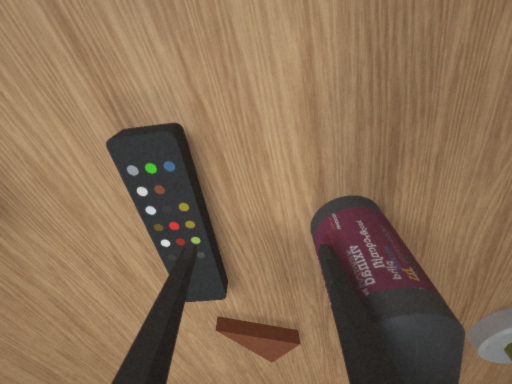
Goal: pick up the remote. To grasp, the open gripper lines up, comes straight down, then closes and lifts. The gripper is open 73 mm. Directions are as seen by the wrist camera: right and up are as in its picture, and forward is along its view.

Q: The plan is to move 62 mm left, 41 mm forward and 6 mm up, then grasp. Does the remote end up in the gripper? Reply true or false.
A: true

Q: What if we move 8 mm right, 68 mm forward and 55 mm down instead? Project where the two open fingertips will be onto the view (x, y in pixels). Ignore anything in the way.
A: (225, 292) and (308, 292)

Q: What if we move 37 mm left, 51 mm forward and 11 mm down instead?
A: (166, 247) and (256, 247)

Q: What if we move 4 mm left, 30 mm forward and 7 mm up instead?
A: (201, 228) and (302, 228)

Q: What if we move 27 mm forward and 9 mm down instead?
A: (206, 252) and (308, 252)

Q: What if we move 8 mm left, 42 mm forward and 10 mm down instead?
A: (200, 249) and (294, 249)

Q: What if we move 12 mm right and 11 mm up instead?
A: (216, 230) and (338, 230)

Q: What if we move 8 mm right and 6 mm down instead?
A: (210, 258) and (331, 258)
